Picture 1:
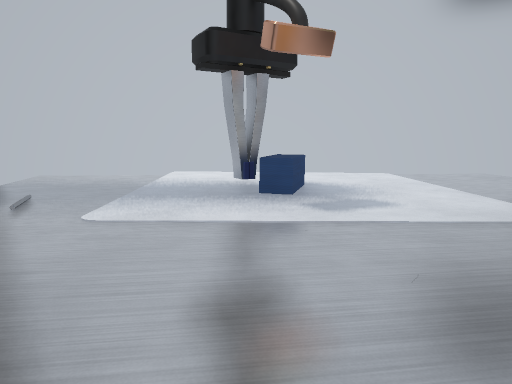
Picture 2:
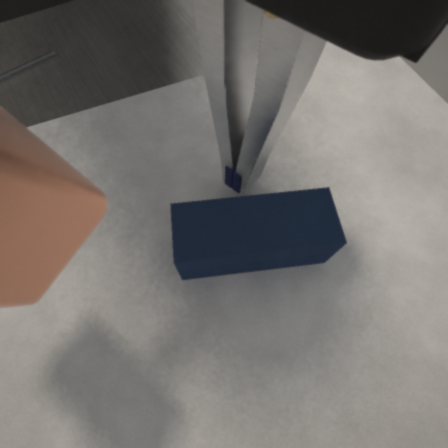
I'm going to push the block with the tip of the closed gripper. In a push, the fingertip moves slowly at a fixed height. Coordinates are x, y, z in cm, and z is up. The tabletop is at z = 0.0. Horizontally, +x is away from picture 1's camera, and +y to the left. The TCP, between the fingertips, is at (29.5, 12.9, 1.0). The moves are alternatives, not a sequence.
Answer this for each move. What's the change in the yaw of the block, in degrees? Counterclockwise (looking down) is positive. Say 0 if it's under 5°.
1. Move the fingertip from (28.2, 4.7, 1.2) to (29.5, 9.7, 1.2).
44
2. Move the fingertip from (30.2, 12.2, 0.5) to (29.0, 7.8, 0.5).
-38
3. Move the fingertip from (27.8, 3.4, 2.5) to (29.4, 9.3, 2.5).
44
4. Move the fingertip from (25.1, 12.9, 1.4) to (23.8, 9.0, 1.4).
32
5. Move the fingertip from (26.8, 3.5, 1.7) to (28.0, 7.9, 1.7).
0
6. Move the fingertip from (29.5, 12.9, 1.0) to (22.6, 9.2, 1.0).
27
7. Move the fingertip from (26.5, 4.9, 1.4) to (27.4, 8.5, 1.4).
-30
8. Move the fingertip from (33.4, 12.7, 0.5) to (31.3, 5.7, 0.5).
-44
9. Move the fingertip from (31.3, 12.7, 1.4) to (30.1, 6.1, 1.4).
-48
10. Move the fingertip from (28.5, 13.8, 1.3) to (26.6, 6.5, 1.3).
46
